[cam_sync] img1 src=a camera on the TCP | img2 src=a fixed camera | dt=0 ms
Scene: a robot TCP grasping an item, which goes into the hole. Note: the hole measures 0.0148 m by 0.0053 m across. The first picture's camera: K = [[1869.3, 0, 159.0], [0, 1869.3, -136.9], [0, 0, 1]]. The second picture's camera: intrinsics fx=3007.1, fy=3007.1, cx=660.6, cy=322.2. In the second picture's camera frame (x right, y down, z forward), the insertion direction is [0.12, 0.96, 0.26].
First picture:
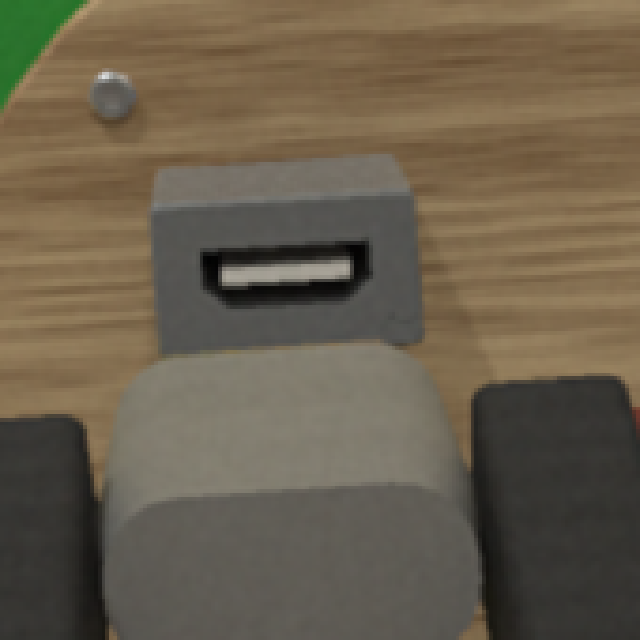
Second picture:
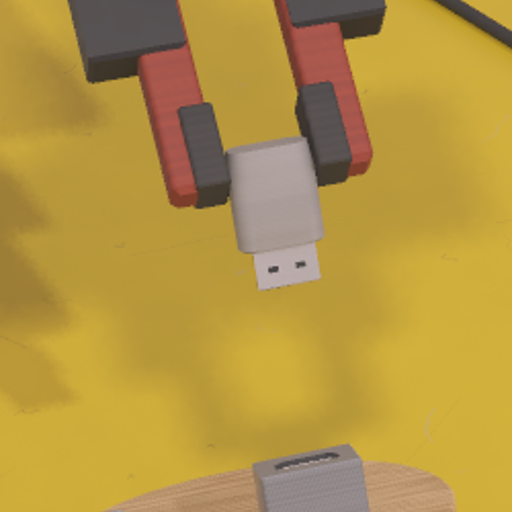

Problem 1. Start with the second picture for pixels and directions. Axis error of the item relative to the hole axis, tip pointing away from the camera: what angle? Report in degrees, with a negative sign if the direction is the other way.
0

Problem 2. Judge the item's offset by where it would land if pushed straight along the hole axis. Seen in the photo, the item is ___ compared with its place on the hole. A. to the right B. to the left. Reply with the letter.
A

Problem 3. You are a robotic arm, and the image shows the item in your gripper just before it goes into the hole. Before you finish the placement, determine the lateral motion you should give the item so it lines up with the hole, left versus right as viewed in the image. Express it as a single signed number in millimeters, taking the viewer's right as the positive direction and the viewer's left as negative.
-2.3 mm

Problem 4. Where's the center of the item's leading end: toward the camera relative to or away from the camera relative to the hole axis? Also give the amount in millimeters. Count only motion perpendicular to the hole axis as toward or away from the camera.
3.2 mm toward

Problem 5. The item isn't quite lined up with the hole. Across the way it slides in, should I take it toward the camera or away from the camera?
away
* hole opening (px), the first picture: (286, 275)
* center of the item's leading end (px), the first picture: (274, 381)
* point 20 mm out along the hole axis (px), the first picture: (294, 339)
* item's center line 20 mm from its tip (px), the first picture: (284, 492)
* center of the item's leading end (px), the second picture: (288, 283)
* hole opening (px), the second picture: (306, 460)
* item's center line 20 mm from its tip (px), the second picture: (274, 196)
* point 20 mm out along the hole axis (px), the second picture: (292, 376)
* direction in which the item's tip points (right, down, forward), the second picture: [0.12, 0.96, 0.26]
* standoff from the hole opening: 42.1 mm
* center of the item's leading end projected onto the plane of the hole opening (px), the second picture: (316, 462)
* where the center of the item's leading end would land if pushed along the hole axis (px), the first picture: (262, 236)

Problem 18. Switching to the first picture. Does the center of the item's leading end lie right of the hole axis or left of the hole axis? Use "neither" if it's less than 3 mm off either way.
neither

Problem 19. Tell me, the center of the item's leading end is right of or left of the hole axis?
left

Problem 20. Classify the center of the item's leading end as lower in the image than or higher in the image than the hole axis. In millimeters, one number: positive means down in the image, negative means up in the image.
-3.4

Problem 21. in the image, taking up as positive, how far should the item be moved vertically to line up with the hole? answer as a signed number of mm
-3.4 mm

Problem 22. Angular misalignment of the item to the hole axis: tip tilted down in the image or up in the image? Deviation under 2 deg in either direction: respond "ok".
ok
